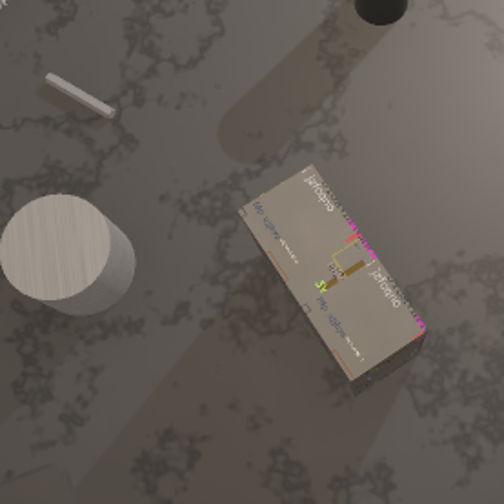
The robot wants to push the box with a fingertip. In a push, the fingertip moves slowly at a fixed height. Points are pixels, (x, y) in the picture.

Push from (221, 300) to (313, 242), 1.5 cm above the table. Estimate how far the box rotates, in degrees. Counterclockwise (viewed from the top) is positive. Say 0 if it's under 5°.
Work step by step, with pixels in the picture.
In the picture, it goes mostly right.
The center of mass is at (335, 288). Projected to the push's height, it's at (338, 298).
The push's line passes above the center of mass.
Pushing right, above the center of mass, turns it clockwise.
Answer: -36
